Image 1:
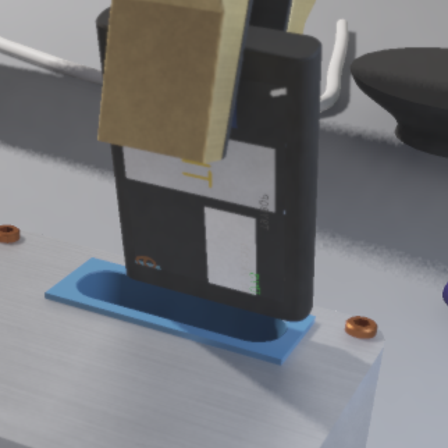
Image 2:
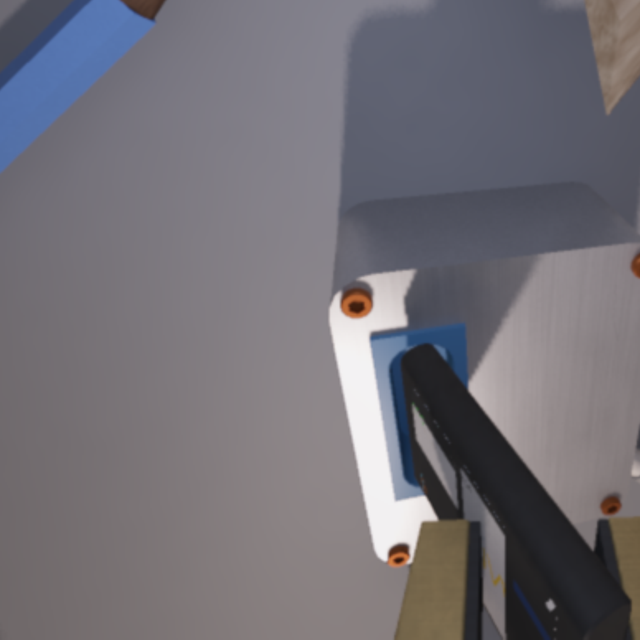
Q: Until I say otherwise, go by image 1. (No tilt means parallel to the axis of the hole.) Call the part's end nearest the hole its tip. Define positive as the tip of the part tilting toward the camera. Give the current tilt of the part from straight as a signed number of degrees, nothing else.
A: -16.9
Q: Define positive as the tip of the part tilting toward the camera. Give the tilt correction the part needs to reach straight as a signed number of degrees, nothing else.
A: 16.9
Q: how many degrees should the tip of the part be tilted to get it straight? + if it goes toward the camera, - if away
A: +16.9°
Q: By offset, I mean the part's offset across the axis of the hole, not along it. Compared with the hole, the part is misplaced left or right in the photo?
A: Right
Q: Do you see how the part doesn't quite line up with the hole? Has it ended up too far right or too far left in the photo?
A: It's ended up too far right.
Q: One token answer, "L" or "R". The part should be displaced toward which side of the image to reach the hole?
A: L
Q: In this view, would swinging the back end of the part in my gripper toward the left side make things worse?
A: Yes
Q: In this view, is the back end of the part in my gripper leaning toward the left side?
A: Yes
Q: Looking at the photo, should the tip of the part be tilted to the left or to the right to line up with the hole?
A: To the left.
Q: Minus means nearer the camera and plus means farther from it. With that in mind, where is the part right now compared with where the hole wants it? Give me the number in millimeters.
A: -2 mm
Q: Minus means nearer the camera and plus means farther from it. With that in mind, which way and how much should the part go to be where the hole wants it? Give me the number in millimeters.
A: +2 mm
